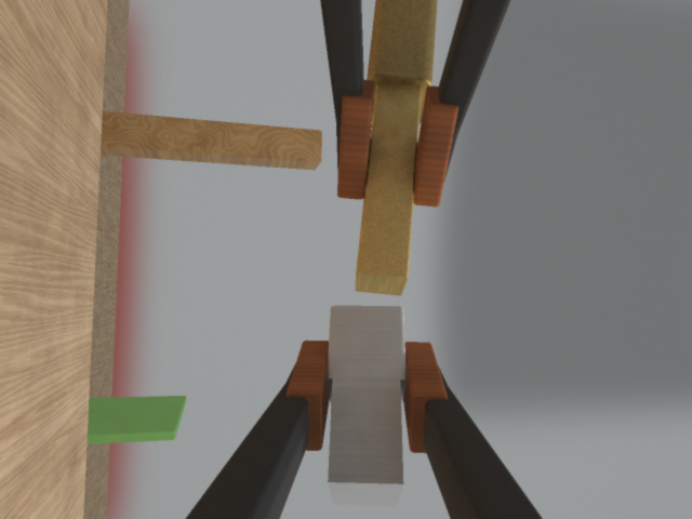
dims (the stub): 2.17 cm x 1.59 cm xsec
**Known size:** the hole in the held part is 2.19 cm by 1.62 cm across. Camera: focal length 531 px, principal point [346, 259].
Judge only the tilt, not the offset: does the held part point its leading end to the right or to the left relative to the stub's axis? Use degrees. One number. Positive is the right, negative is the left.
-5

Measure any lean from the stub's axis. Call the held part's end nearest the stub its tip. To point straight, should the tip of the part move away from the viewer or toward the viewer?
toward

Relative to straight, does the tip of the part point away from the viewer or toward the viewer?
away

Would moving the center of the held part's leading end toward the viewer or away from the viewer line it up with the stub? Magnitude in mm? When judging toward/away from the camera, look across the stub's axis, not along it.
0 mm

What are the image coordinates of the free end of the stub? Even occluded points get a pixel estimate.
[379, 284]

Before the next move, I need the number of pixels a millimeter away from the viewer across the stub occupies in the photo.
0.9

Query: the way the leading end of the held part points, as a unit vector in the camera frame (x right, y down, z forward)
[0.03, -0.83, 0.55]

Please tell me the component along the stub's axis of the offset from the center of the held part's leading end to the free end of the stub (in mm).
14

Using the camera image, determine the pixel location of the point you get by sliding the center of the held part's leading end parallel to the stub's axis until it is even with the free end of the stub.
[370, 284]

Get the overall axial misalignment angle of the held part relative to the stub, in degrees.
16
